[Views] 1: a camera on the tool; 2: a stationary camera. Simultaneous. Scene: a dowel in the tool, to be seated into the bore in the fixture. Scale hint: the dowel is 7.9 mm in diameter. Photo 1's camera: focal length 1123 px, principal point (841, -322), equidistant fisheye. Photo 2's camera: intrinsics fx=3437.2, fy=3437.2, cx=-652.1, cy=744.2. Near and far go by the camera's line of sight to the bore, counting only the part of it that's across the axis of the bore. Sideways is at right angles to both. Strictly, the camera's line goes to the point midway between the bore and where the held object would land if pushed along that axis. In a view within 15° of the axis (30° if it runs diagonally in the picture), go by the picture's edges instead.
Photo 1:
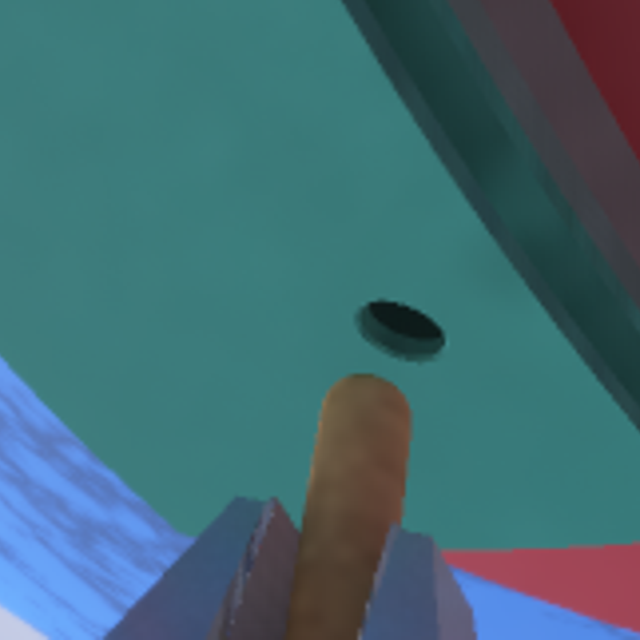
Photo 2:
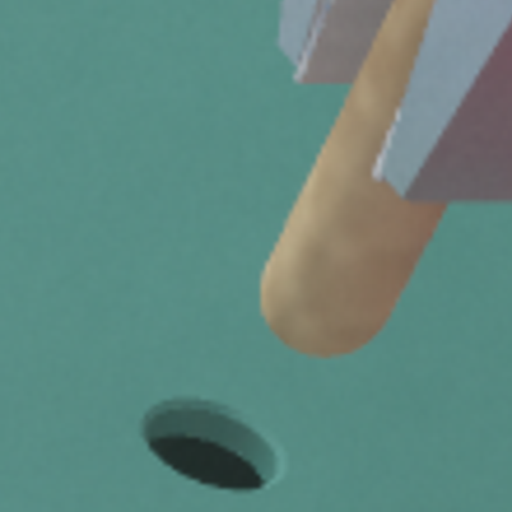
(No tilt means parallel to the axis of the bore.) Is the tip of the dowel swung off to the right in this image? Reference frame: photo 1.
No.
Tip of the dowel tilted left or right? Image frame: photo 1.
Left
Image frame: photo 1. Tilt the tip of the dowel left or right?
Right
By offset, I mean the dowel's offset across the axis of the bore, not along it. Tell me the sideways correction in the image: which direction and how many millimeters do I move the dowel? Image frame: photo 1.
Right, 0.9 mm
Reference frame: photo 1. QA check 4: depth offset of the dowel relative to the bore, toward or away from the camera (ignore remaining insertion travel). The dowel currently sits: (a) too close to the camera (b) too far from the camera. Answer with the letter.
a
